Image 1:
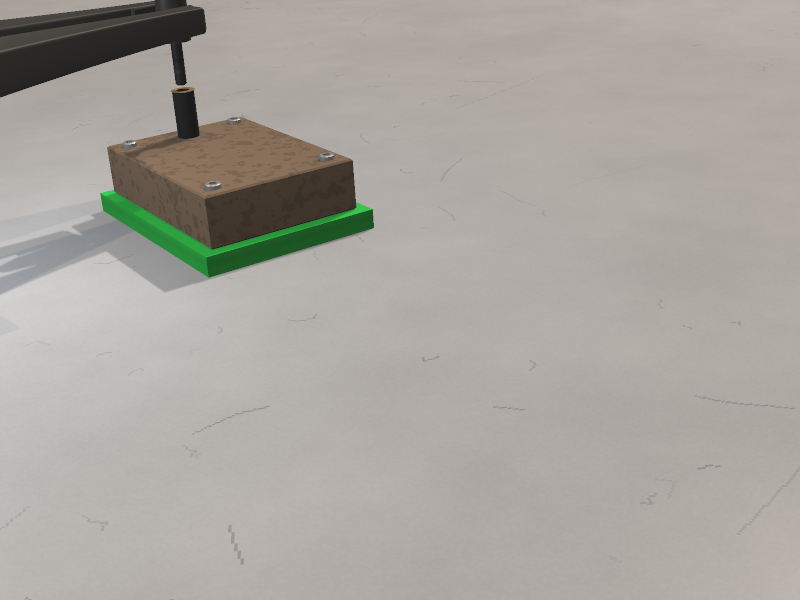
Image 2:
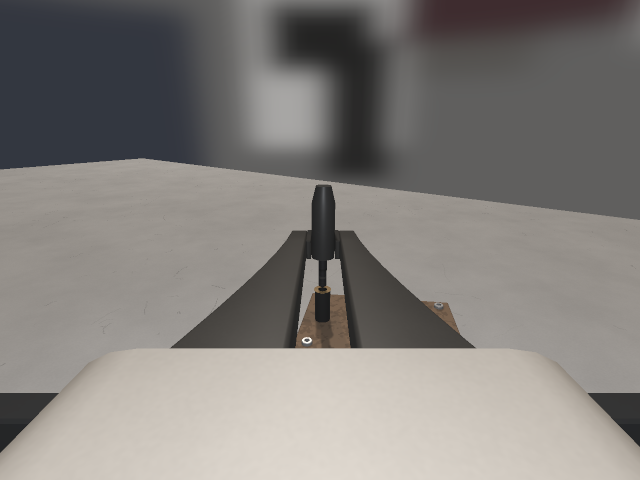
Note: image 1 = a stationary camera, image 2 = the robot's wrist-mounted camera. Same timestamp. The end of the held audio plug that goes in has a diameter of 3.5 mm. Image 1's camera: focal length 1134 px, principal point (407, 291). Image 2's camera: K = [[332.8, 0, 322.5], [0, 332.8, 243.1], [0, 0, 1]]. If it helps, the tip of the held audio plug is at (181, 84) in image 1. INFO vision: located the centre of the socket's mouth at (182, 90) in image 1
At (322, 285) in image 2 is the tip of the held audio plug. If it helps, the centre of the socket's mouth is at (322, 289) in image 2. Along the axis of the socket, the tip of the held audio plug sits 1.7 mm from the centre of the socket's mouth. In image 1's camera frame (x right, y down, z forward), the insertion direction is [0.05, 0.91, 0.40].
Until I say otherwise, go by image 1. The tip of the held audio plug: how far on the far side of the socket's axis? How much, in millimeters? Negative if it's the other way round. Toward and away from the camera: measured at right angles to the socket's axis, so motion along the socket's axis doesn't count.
-0.1

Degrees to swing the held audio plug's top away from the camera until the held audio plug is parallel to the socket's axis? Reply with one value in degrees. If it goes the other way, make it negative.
1

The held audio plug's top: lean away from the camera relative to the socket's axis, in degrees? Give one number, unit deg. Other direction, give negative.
-1

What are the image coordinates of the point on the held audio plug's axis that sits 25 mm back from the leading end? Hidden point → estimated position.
(170, 4)

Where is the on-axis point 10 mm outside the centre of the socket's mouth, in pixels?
(178, 58)

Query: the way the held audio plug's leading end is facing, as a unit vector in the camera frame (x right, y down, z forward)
[0.05, 0.91, 0.41]

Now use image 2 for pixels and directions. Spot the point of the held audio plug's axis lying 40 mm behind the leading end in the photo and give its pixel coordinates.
(323, 196)

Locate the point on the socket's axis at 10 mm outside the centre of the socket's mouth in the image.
(322, 268)

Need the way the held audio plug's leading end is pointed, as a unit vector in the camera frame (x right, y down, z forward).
[-0.01, 0.94, 0.34]

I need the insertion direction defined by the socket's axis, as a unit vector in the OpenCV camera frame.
[0.00, 0.94, 0.34]

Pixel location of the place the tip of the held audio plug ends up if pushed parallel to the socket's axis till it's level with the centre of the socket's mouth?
(322, 289)

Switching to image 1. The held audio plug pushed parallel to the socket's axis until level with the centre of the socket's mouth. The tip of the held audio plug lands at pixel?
(182, 90)

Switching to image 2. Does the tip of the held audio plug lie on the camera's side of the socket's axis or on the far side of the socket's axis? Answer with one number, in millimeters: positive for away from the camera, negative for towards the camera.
-0.2
